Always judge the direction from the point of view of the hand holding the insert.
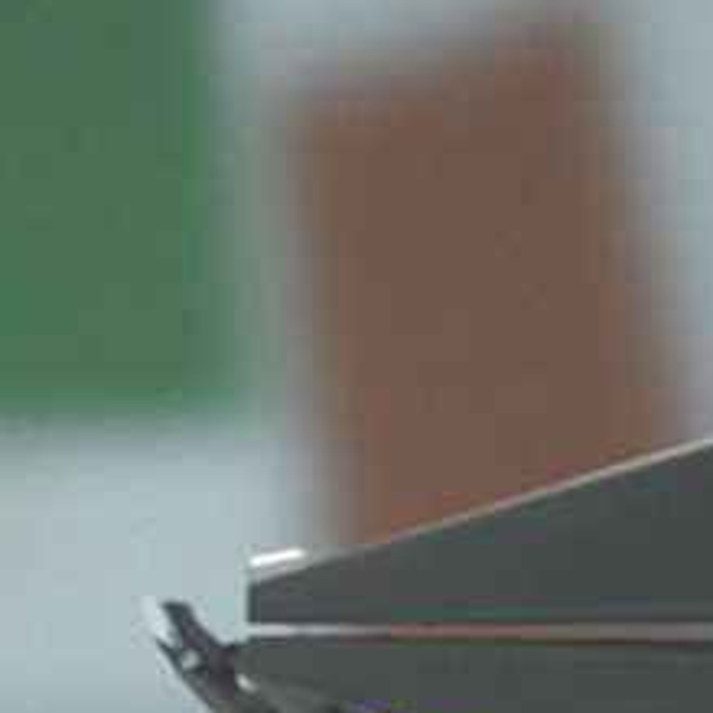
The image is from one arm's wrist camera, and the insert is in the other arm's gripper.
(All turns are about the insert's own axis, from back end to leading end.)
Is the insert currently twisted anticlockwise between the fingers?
No
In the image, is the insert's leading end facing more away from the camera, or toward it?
Toward
